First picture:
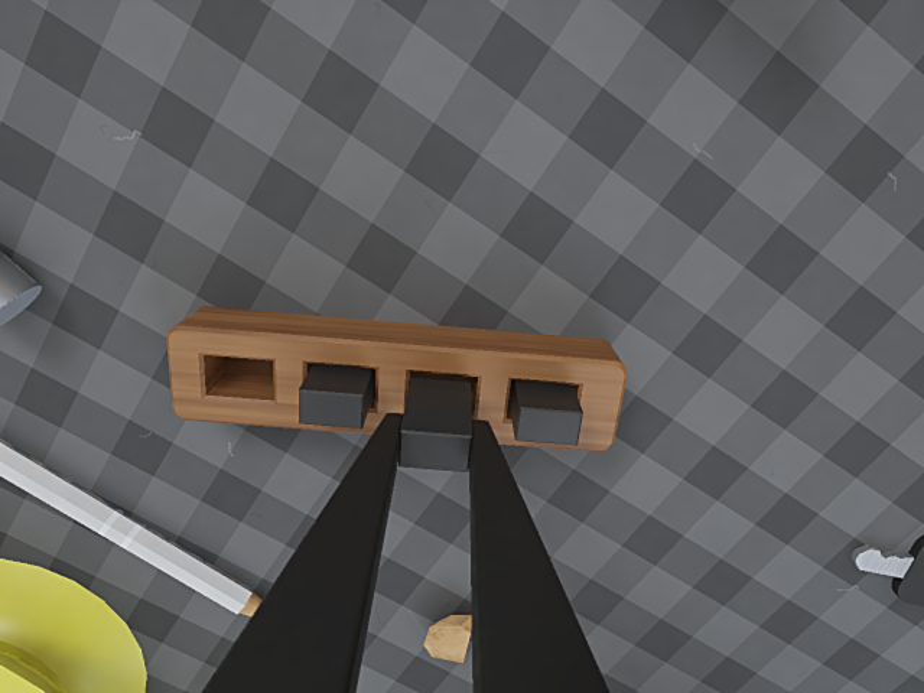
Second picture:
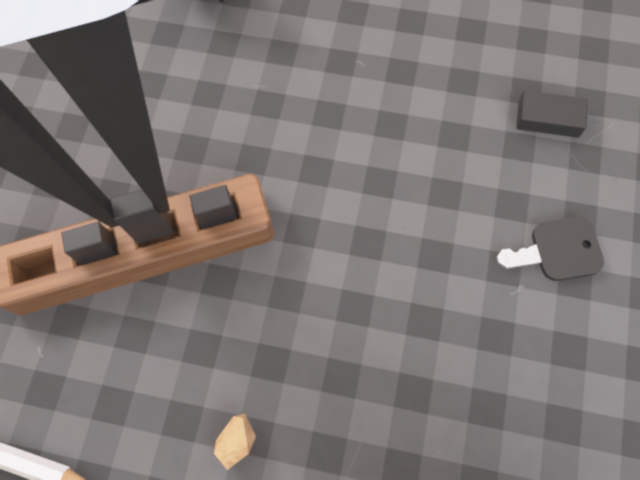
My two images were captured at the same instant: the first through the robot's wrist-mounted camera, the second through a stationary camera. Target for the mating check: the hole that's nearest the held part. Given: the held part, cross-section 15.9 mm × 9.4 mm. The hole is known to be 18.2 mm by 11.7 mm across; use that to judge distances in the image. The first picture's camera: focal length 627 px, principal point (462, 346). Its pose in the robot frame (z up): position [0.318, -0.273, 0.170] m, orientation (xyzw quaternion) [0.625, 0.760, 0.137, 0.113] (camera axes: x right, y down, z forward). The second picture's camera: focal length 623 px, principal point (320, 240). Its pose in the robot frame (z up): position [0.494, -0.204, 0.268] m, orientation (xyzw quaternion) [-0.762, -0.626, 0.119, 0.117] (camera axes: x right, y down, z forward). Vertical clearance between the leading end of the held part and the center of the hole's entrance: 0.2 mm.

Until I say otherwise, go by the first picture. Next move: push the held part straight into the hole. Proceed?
Yes. It's lined up and straight, so guide it straight in.
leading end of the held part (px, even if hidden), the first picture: (439, 395)
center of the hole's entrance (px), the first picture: (442, 395)
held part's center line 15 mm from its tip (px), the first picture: (437, 421)
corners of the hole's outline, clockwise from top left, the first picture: (409, 372), (478, 378), (474, 417), (406, 412)
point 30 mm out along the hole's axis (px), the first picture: (438, 452)
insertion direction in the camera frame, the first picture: [0.00, -0.35, 0.94]
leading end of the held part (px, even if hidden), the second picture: (153, 229)
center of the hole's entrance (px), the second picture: (155, 229)
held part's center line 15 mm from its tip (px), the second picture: (143, 216)
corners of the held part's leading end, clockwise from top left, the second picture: (134, 225), (168, 215), (172, 233), (138, 243)
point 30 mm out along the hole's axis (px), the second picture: (133, 202)
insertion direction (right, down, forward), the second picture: [0.03, 0.33, 0.94]
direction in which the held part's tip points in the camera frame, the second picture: [0.03, 0.32, 0.95]
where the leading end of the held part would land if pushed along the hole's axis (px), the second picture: (153, 229)
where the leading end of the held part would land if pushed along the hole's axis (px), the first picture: (439, 395)
